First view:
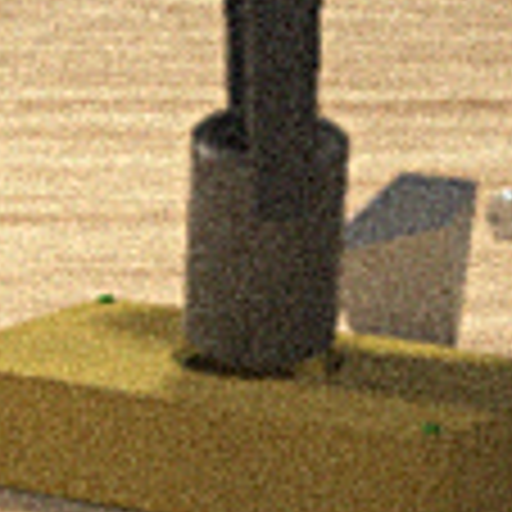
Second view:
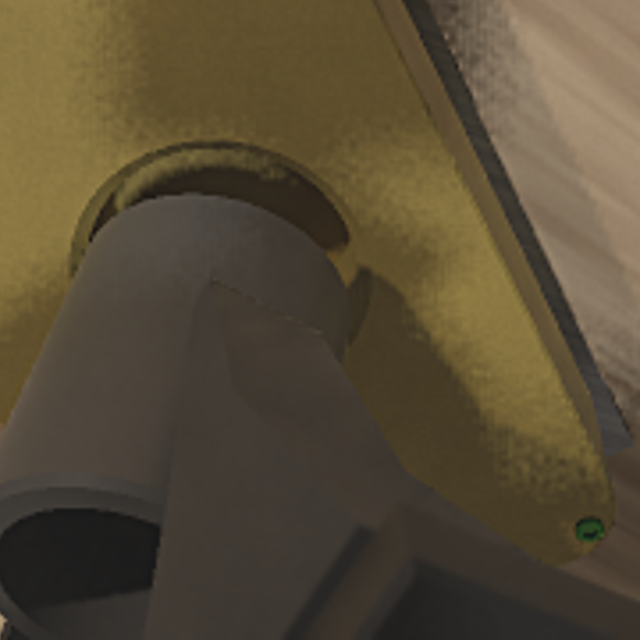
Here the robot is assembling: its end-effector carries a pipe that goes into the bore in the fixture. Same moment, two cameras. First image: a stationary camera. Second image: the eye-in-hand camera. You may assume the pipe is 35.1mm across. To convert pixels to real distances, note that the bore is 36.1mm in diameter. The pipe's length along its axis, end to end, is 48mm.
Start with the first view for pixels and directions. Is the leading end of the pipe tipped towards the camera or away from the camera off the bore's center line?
Away
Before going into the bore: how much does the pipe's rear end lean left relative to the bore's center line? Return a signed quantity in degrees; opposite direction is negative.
-2
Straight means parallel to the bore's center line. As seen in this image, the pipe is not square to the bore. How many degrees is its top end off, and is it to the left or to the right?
2 degrees, to the right
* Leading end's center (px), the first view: (260, 329)
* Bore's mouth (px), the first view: (259, 358)
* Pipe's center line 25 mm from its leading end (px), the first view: (265, 228)
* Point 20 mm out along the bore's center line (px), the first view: (261, 271)
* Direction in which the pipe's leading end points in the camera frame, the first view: [-0.08, 0.88, 0.46]
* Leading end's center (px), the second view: (213, 303)
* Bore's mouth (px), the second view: (219, 278)
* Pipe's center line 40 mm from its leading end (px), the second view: (135, 537)
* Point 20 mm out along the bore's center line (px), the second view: (202, 355)
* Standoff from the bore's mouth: 6.8 mm
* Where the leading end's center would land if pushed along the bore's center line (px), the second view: (219, 278)
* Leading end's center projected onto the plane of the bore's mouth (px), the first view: (259, 358)
